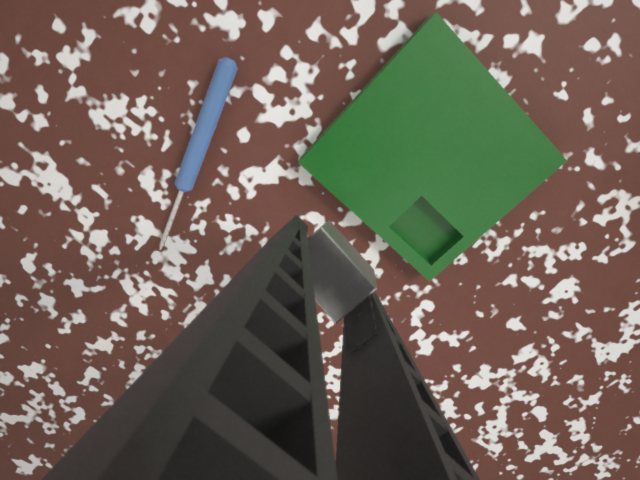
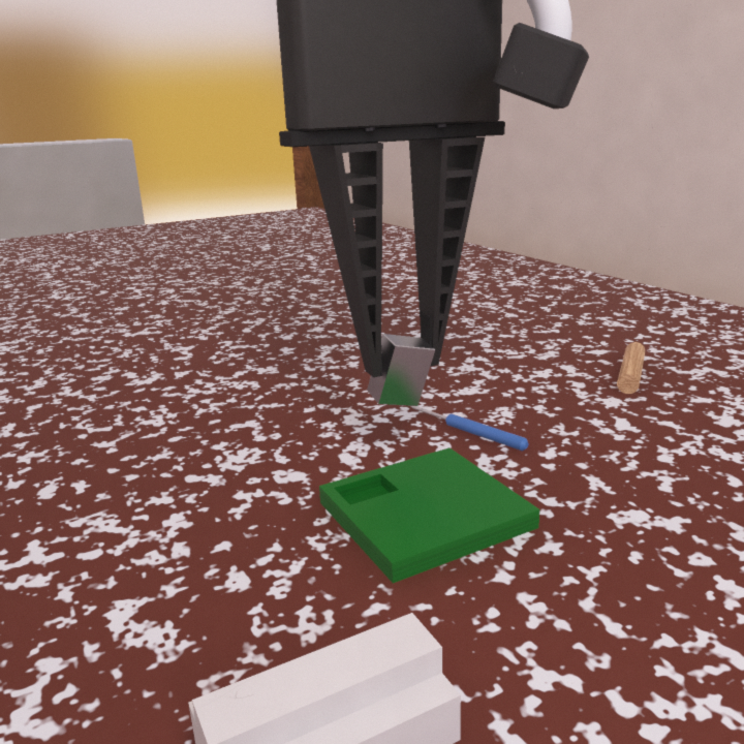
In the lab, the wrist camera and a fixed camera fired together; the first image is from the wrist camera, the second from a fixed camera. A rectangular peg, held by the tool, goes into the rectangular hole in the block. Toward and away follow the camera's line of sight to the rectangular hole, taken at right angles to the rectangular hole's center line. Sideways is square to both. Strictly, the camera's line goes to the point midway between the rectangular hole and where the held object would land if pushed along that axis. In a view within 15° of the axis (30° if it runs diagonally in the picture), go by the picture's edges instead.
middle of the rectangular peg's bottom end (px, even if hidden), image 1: [335, 259]
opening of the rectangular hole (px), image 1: [426, 231]
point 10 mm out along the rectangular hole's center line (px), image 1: [432, 241]
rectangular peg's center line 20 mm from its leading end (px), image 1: [331, 268]
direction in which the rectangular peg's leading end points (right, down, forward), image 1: [0.09, -0.09, 0.99]
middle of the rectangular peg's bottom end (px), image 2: [392, 398]
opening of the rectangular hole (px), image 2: [366, 488]
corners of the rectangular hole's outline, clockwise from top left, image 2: [333, 487], [380, 473], [399, 489], [350, 505]
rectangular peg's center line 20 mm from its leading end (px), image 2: [402, 362]
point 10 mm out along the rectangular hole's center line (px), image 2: [365, 470]
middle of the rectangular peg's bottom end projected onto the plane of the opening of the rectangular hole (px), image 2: [393, 453]
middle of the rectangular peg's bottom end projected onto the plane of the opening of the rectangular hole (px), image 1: [333, 227]
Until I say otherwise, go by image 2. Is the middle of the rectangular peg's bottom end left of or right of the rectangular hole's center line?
right
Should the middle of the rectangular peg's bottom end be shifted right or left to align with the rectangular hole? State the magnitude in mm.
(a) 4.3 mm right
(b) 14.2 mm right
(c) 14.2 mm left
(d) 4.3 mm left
c
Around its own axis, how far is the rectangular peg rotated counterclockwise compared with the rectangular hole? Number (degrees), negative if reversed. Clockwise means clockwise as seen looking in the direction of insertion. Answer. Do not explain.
-4
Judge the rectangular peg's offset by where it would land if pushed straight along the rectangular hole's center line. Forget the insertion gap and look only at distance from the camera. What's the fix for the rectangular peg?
Move it toward the camera.
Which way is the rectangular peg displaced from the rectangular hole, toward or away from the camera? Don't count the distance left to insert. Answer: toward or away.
away
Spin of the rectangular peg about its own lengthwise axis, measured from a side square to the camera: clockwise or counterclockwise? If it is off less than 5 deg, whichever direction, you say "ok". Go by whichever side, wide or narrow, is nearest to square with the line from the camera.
counterclockwise
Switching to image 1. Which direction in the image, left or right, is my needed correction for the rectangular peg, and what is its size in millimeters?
Right, 34.7 mm
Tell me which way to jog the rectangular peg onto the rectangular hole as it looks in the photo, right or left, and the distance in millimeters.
Right, 34.7 millimeters
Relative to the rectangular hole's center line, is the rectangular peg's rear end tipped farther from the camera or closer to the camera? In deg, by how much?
17 deg closer
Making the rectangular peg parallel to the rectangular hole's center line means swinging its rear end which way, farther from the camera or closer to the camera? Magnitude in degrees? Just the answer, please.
17 deg farther
